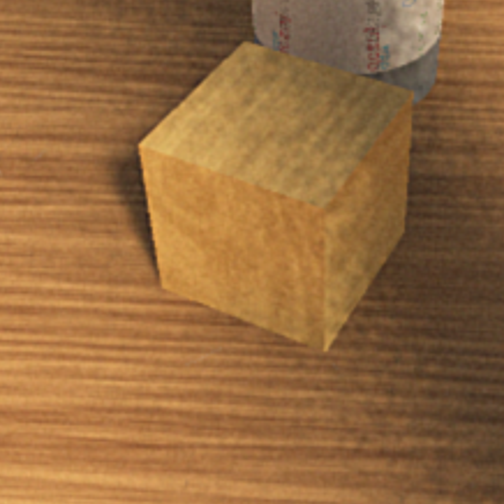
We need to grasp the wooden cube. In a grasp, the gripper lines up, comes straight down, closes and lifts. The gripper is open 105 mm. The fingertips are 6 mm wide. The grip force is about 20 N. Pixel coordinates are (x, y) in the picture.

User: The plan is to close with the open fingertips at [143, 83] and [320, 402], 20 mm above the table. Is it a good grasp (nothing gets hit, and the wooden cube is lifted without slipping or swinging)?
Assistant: No
